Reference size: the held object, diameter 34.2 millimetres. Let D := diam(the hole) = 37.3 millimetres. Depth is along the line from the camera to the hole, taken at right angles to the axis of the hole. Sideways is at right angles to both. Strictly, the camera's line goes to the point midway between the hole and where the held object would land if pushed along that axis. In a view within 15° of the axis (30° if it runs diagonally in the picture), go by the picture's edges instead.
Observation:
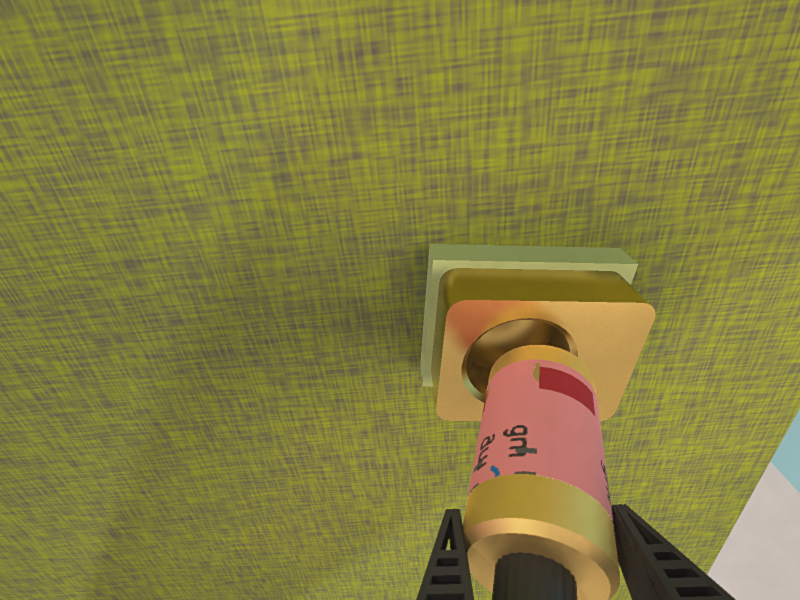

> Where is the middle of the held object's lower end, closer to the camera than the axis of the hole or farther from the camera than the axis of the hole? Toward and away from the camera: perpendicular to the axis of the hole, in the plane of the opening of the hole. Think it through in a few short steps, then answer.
Leading end at (540, 381), hole at (519, 366)
Gap along the axis ≈ 6.9 mm
Pushed straight in, it lands at (534, 368)
Its miss has a component of 7.3 px farther from the camera
Scale that way ≈ 2.1 px/mm
Offset = 7.3 / 2.1 = 3.5 mm
Answer: farther

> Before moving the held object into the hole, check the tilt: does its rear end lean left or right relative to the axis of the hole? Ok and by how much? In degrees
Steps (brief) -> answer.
Leading end at (540, 381)
50 mm back along its center line: (536, 512)
If it were straight, that would be at (602, 519)
The difference has a component of 58.3 px left
At about 4.14 px/mm, that's 58.3 / 4.14 = 14.1 mm
Its rear end leans asin(14.1 / 50) = 16° that way, so its leading end points right
Answer: left, 16°
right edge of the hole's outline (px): (570, 347)
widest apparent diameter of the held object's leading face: 93 px
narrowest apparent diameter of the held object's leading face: 67 px
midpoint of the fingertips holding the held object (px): (533, 517)
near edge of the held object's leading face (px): (527, 347)
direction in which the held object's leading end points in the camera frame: [0.29, -0.51, 0.81]
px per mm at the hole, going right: 2.9
